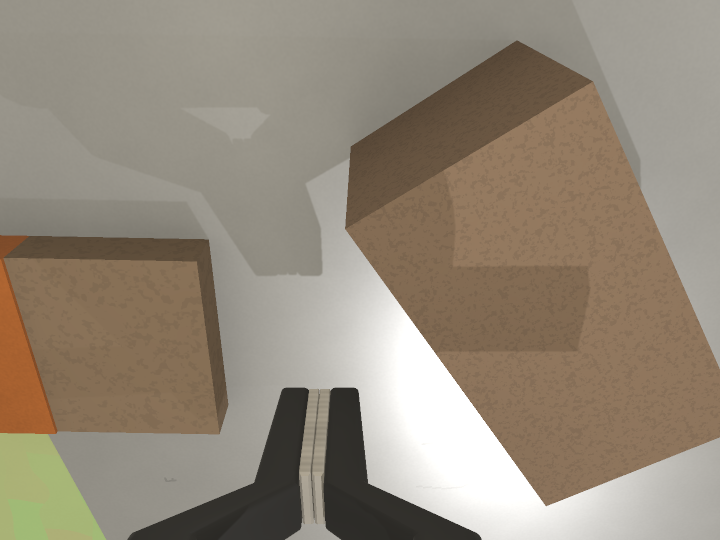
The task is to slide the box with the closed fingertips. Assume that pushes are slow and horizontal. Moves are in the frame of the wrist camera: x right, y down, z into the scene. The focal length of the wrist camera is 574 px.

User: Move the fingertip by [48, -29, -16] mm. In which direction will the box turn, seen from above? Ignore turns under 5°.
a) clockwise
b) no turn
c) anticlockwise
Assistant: b

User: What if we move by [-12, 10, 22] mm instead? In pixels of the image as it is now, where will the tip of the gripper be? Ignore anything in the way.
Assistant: [280, 429]

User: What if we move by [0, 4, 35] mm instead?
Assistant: [329, 394]
